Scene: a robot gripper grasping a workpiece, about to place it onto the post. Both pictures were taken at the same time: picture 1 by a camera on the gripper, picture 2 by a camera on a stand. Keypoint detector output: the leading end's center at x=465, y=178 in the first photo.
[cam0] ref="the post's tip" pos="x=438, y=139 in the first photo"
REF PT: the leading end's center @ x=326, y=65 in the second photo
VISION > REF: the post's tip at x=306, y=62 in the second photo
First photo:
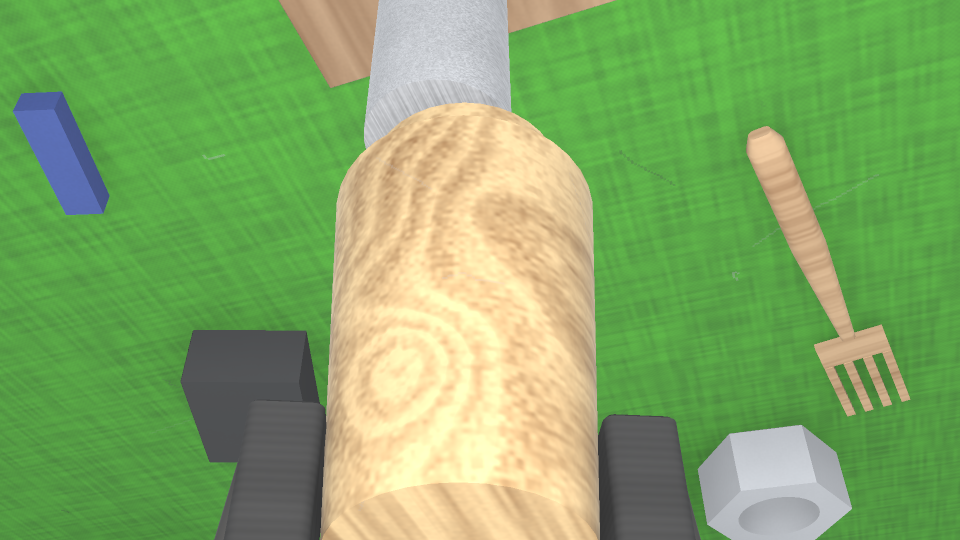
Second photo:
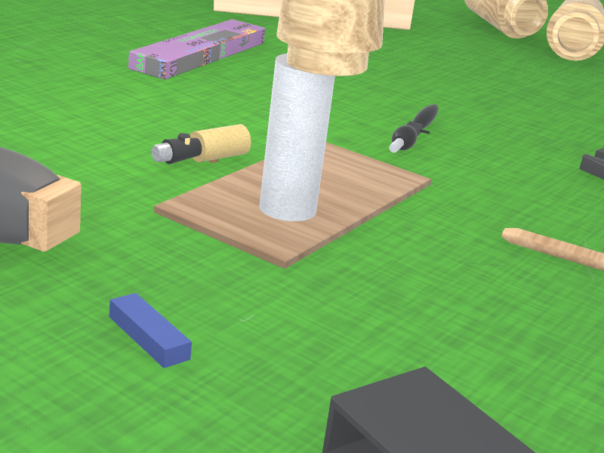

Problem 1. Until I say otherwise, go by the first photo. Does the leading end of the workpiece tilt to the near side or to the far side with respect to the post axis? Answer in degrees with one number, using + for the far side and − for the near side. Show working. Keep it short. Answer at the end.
If it were straight, the workpiece would be seen about 43° from end-on
It's seen about 40° from end-on
Its tail end leans 43 - 40 = 3° to the near side, so its leading end points to the far side
Final answer: 3

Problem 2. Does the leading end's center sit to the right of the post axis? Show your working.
Leading end at x=465, y=178, post at x=438, y=139
Gap along the axis ≈ 0.8 mm
Pushed straight on, it lands at x=465, y=175
Its miss has a component of 28.0 px right
Scale that way ≈ 6.8 px/mm
Offset = 28.0 / 6.8 = 4.1 mm
Final answer: yes

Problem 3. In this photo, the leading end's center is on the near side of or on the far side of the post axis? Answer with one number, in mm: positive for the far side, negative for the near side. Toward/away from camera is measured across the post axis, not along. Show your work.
The first photo: leading end at x=465, y=178, post at x=438, y=139
The second photo: leading end at x=326, y=65, post at x=306, y=62
Let g be the gap along the axis, d the offset away from the first photo's camera, and s the offset to the right in the first photo
s ≈ 4.1 mm
In the first photo it looks 5.6 mm out along the axis: 0.65 g + 0.76 d - 0.02 s = 5.6
In the second photo it looks -0.1 mm out along the axis: 0.96 g - 0.23 d + 0.16 s = -0.1
Solving: g = 0.8 mm, d = 6.8 mm
Final answer: 6.8
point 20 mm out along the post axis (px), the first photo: x=434, y=239
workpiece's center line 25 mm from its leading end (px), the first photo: x=463, y=301
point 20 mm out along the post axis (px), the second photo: x=313, y=5
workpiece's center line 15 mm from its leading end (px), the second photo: x=331, y=22
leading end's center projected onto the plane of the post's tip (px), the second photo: x=326, y=67

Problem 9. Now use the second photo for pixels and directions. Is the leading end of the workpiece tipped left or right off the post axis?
right
